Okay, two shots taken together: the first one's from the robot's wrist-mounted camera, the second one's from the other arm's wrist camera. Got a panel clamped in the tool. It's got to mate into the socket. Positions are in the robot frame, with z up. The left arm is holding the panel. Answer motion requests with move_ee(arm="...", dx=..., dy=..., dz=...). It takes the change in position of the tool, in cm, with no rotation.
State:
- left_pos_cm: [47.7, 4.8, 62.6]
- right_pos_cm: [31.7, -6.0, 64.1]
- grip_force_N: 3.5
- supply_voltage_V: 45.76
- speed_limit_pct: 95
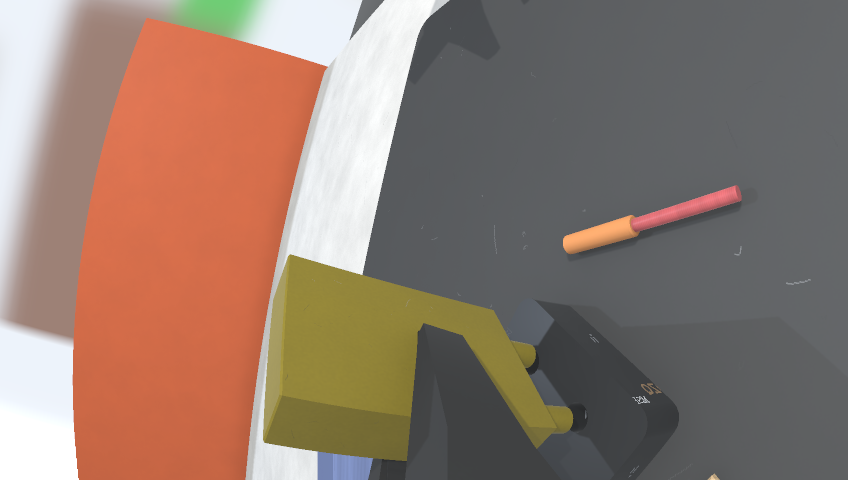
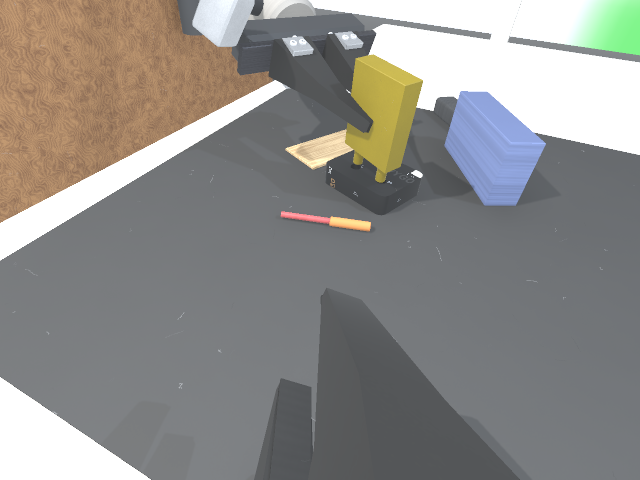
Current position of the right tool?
[31.7, -6.0, 64.1]
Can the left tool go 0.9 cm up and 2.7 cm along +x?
move_ee(arm="left", dx=2.7, dy=0.0, dz=0.9)
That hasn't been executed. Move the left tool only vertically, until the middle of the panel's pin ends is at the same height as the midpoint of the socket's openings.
move_ee(arm="left", dx=0.0, dy=0.0, dz=-0.3)
